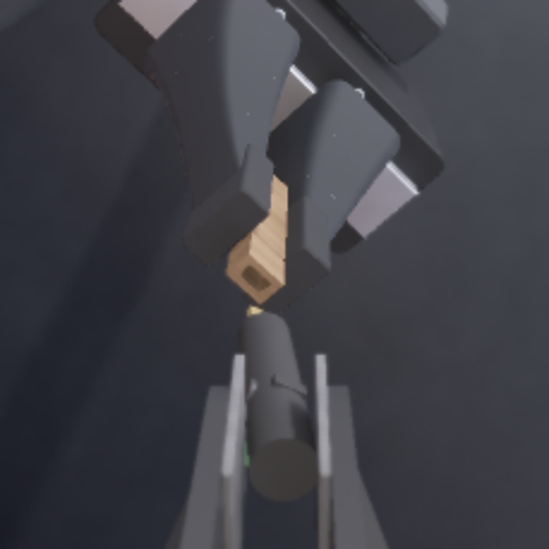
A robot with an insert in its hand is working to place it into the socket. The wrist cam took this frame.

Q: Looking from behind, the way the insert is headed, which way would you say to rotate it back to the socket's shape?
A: Clockwise.
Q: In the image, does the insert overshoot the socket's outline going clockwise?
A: No.
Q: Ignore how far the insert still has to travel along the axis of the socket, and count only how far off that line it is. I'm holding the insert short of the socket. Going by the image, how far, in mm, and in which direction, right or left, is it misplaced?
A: 1.6 mm, right
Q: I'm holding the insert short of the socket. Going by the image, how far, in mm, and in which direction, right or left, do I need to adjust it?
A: 1.6 mm, left
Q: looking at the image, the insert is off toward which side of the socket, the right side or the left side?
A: the right side
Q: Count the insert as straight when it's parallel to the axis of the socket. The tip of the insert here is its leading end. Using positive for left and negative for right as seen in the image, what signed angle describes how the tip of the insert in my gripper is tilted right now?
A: 7°
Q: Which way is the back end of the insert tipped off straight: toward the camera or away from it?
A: The back end is tipped toward the camera.
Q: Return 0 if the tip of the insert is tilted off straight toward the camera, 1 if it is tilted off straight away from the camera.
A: 1
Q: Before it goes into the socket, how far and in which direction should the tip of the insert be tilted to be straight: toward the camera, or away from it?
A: 8° toward the camera
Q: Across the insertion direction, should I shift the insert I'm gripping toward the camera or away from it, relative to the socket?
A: I should shift it toward the camera.
